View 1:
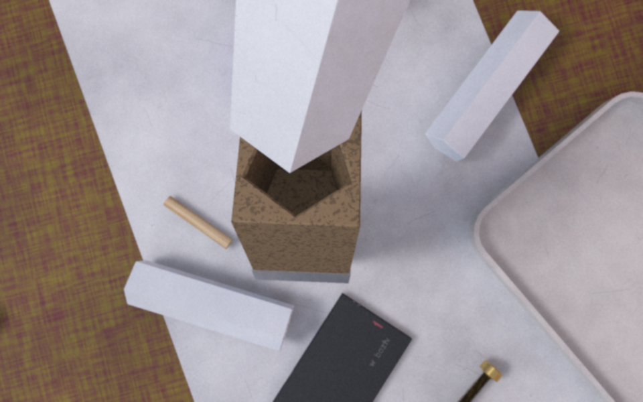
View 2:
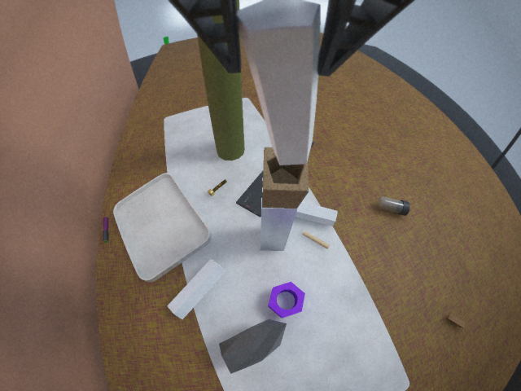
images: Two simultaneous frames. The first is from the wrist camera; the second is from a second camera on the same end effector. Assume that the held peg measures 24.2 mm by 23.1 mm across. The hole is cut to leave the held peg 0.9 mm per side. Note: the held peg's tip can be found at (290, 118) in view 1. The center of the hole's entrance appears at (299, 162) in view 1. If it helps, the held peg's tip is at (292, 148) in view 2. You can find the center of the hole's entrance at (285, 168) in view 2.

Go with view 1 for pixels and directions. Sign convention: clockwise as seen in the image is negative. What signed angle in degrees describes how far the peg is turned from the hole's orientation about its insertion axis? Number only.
2
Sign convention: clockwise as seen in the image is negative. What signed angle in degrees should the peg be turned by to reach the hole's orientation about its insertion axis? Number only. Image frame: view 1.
-2
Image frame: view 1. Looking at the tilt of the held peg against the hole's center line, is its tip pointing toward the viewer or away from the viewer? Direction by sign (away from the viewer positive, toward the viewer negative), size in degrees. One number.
-2
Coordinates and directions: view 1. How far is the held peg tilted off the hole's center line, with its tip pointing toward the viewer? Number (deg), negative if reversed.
+2
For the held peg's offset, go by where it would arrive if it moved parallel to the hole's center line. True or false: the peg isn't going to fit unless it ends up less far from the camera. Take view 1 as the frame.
False
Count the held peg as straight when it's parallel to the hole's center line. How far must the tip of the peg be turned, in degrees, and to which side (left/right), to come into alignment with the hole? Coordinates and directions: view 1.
10 degrees, right
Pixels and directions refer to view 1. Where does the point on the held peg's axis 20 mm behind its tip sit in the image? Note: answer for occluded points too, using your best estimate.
(304, 57)
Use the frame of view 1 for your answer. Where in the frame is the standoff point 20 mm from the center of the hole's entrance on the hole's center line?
(296, 123)
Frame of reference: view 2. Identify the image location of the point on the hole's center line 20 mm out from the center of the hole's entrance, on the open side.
(289, 153)
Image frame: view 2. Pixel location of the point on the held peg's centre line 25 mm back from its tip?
(290, 124)
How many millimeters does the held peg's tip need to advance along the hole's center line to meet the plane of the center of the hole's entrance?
24.3 mm
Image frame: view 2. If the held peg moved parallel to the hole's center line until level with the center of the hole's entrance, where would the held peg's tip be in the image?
(287, 166)
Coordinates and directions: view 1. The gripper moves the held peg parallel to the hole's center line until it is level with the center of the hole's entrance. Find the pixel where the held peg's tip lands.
(295, 167)
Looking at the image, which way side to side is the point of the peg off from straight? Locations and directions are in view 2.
Right
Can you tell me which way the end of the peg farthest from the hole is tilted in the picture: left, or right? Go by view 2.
Left
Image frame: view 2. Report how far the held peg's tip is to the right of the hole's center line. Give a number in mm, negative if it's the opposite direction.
+0.6
